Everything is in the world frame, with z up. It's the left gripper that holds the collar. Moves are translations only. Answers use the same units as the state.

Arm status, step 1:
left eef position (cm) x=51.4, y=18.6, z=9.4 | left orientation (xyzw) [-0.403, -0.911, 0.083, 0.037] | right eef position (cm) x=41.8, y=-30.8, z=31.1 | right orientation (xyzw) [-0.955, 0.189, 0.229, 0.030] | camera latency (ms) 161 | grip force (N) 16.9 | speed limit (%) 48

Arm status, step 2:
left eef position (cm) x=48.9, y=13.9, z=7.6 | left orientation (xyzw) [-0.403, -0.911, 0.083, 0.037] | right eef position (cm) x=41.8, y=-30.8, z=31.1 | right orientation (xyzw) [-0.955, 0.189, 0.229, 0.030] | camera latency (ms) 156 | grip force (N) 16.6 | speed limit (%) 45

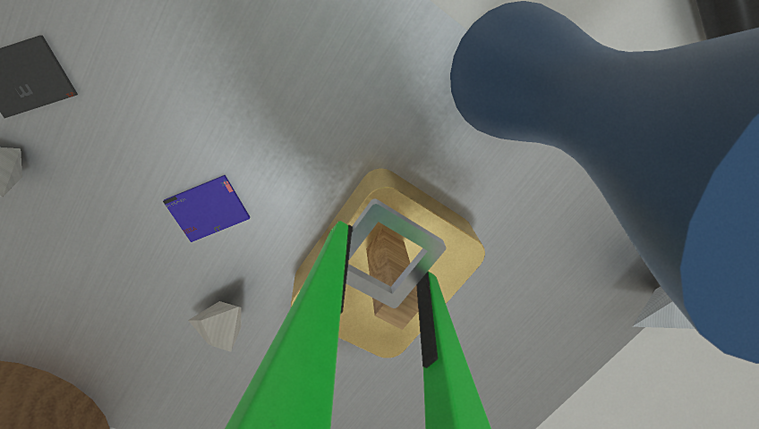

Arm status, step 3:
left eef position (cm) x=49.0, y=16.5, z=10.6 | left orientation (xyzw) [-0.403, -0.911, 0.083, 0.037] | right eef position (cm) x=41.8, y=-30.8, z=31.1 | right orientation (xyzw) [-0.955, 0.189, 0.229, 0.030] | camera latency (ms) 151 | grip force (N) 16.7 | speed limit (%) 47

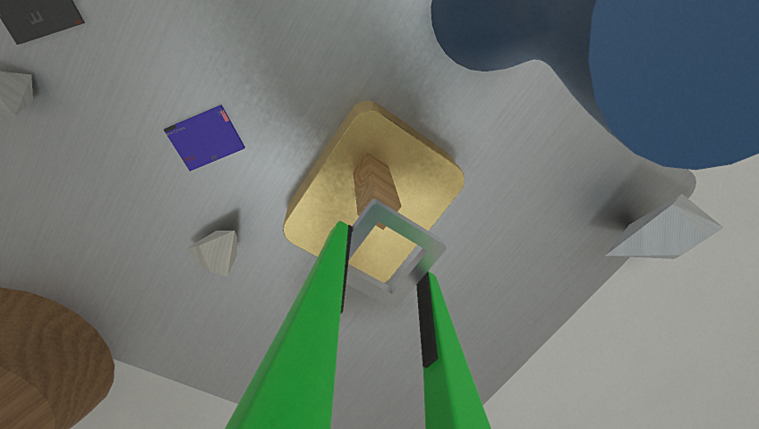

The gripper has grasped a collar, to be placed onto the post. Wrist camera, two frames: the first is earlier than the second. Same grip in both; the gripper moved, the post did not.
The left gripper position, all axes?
x=49.0, y=16.5, z=10.6
